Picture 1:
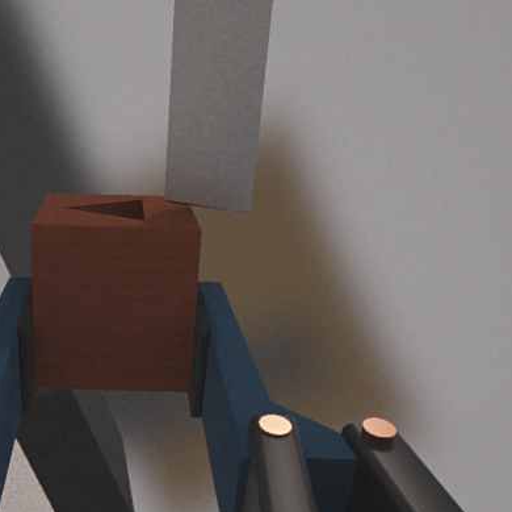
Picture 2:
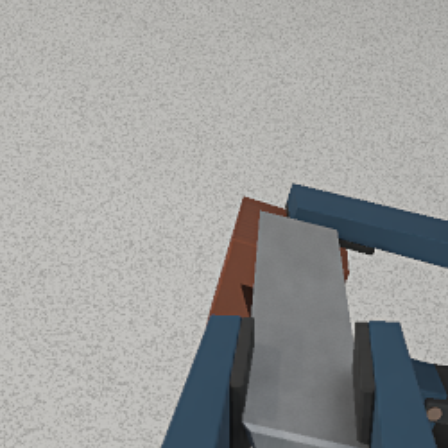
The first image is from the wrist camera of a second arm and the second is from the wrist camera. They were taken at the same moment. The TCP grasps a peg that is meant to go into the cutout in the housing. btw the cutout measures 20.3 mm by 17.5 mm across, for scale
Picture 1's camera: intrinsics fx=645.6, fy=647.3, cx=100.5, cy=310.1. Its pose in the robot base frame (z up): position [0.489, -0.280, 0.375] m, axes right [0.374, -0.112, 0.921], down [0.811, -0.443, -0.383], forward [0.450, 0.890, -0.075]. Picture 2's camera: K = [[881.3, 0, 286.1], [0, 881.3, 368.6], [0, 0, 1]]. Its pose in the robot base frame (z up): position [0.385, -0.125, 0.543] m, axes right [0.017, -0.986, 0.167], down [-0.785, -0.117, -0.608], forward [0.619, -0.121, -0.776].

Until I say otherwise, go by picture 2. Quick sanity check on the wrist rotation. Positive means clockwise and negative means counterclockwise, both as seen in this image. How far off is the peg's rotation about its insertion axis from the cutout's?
-3°
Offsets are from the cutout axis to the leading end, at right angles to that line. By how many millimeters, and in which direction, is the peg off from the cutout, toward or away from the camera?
21.0 mm toward the camera
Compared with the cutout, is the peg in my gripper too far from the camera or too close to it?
It's too close to the camera.
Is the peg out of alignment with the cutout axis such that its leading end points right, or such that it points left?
Left
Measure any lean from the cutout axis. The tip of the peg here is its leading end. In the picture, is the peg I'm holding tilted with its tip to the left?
Yes
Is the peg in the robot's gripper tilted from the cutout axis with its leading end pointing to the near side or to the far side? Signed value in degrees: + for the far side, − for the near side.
-1
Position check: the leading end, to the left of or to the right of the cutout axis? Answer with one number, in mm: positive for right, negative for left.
3.6
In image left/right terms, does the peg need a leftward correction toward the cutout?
Yes
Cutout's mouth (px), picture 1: [116, 208]
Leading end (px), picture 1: [214, 203]
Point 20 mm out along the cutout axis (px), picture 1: [118, 112]
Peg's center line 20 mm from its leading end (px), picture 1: [222, 106]
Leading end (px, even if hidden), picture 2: [292, 240]
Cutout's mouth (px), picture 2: [272, 315]
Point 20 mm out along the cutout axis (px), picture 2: [268, 350]
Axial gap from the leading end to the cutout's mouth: 1.3 mm
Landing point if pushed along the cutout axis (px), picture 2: [292, 238]
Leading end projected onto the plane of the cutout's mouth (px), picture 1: [214, 209]
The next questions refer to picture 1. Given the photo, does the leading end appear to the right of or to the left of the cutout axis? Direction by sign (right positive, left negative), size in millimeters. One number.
21.1
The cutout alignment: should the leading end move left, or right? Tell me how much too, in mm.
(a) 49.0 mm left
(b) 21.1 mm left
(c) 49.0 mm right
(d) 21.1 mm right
b
